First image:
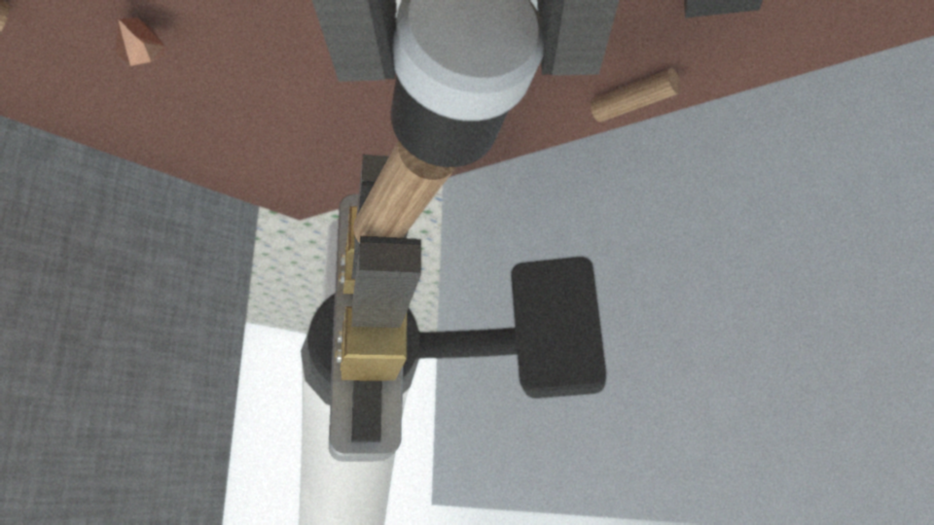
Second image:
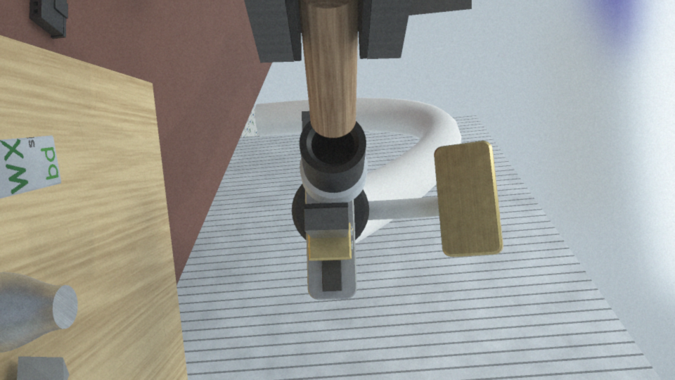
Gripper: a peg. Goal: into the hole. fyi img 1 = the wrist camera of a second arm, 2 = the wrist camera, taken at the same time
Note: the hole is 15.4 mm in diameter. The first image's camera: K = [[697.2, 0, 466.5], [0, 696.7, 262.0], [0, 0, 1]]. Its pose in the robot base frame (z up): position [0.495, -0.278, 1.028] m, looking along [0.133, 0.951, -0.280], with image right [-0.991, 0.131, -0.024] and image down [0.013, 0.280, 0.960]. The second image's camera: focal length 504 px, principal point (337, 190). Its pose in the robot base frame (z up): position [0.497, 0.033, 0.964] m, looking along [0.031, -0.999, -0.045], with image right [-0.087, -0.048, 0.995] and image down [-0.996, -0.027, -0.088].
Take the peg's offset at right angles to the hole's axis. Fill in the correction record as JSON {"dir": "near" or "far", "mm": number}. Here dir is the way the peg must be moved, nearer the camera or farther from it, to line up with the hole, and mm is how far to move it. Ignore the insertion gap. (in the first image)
{"dir": "far", "mm": 0.8}

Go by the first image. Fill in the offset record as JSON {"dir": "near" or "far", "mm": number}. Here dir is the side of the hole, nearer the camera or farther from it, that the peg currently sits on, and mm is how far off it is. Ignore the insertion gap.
{"dir": "near", "mm": 0.8}

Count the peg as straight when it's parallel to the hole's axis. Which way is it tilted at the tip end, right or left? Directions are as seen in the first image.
right

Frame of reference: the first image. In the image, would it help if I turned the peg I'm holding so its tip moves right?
No
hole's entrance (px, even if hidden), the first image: (445, 118)
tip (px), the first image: (428, 151)
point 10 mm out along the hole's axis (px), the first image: (438, 141)
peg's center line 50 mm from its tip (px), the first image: (379, 228)
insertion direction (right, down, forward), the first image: [0.19, -0.33, -0.92]
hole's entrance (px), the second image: (332, 142)
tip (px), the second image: (333, 119)
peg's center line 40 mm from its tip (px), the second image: (329, 23)
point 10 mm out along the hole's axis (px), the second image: (332, 129)
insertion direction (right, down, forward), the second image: [0.01, 0.34, 0.94]
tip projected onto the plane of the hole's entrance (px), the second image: (333, 138)
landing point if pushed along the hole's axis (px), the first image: (437, 119)

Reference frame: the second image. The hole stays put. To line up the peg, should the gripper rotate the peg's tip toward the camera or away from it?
Rotate the tip 9° away from the camera.

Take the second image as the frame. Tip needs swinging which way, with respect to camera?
Away from the camera.

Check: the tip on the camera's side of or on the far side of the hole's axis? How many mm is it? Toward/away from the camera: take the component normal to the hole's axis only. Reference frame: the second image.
far side, 1.6 mm

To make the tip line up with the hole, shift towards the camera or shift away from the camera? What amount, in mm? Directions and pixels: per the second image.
towards, 1.6 mm
